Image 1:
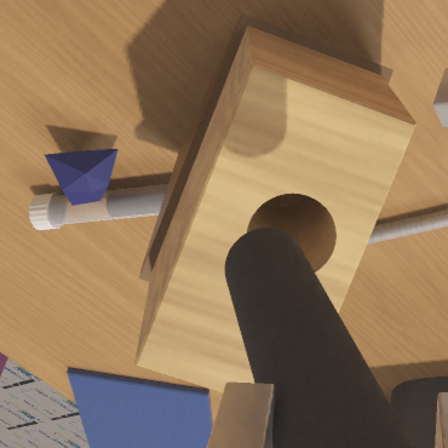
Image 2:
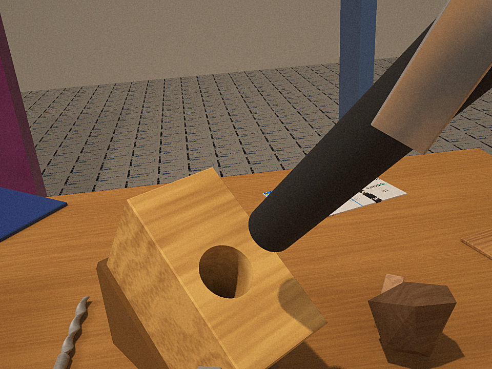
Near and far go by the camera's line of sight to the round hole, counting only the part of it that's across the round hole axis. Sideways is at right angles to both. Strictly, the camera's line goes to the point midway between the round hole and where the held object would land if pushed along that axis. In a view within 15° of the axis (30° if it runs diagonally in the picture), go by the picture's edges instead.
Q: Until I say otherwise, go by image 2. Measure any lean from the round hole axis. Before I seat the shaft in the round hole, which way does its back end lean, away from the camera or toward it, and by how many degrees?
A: Toward the camera, by 5.0 degrees.

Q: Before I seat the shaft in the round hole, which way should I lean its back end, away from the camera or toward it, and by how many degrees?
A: Away from the camera, by 5.0 degrees.

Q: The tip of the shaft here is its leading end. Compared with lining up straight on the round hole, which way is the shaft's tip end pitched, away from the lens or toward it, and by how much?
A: Away from the lens, 5.0°

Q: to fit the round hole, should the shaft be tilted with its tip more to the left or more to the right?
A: right

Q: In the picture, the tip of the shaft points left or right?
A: left

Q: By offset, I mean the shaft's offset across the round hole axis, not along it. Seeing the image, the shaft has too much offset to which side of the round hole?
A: The right

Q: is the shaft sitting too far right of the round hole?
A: yes

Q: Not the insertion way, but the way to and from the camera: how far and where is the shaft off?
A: 6.6 mm too far from the camera

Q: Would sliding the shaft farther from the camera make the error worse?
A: Yes

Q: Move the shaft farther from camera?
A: No
